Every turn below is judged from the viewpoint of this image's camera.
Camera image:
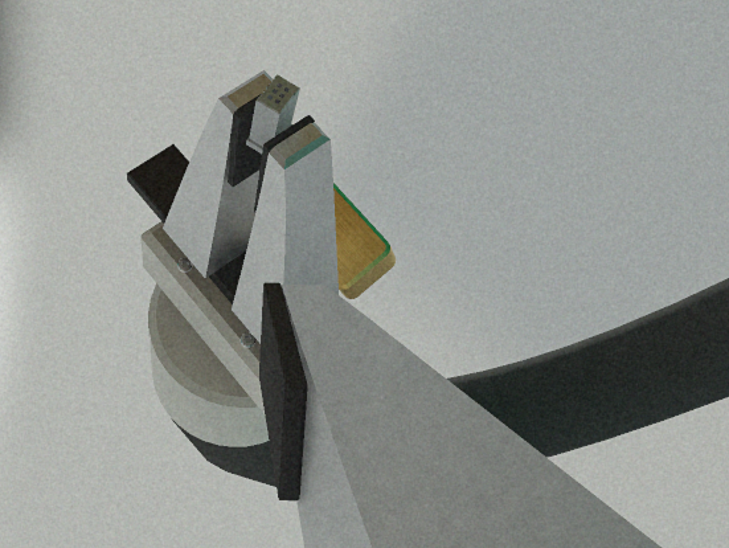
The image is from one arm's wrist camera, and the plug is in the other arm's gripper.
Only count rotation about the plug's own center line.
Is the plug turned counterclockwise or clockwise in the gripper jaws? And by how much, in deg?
counterclockwise, 18 degrees
